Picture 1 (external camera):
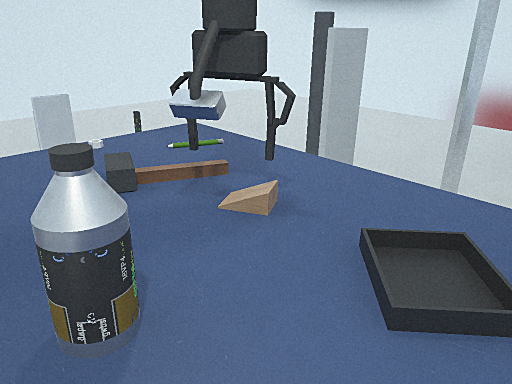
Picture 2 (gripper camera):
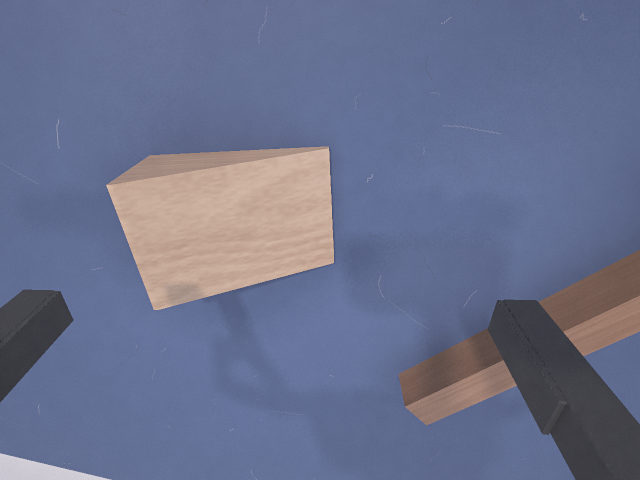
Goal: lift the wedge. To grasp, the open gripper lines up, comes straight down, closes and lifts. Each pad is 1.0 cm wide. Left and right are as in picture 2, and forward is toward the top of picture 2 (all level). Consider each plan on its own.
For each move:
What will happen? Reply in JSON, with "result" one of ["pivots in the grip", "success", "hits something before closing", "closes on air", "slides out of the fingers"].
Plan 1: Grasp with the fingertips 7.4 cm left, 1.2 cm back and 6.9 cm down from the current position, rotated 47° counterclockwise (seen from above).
{"result": "slides out of the fingers"}
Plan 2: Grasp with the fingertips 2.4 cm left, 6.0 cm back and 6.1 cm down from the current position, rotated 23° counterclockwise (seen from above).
{"result": "closes on air"}
